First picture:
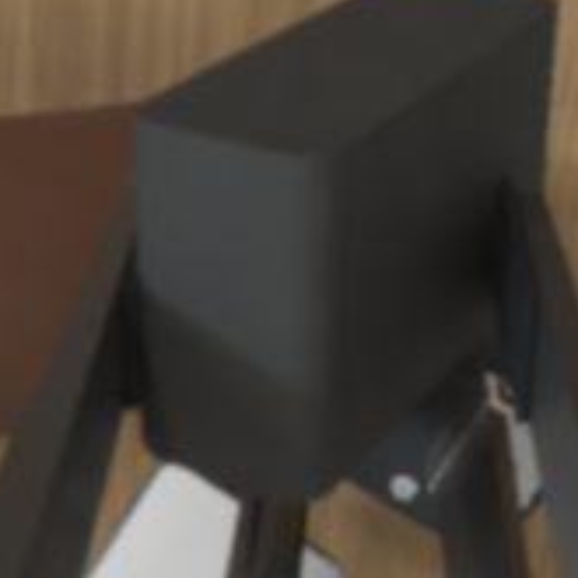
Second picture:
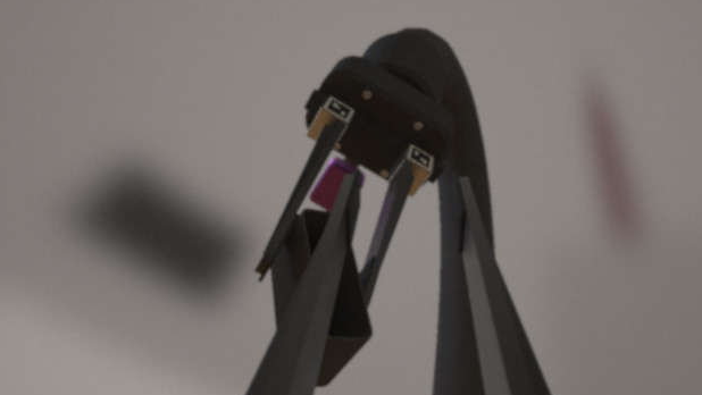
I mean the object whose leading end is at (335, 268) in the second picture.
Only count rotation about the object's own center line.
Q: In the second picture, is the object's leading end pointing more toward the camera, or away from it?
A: Toward

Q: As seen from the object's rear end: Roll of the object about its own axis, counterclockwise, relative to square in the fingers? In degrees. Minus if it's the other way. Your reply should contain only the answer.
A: -28

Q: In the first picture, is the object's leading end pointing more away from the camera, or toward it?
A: Away

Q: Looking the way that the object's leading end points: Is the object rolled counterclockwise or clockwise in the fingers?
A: Clockwise
